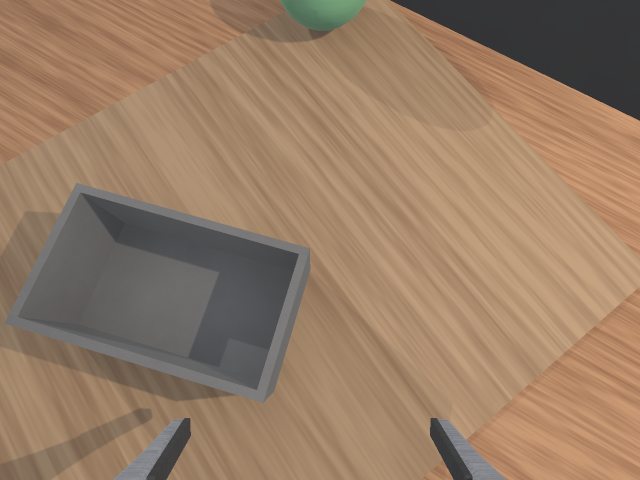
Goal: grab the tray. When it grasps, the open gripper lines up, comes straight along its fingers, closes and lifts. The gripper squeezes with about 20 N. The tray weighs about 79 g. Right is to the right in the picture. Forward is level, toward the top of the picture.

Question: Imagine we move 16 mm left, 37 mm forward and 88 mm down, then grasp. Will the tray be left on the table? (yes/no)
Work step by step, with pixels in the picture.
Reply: Open fingertips: (219, 314) and (342, 314)
Their height above the table: 20 mm
Way in: clear.
The fingers overlap it by 30 mm from their tips.
Width at the pads: 6 mm
Once gripped, the pads press on it head-on.
Weight: about 79 g
Center of mass: (183, 294)
The pads can hold that.
Answer: no

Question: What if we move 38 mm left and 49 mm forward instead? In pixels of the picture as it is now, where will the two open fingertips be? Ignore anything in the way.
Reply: (76, 242) and (288, 244)

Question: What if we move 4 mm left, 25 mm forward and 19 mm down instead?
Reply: (204, 330) and (395, 331)
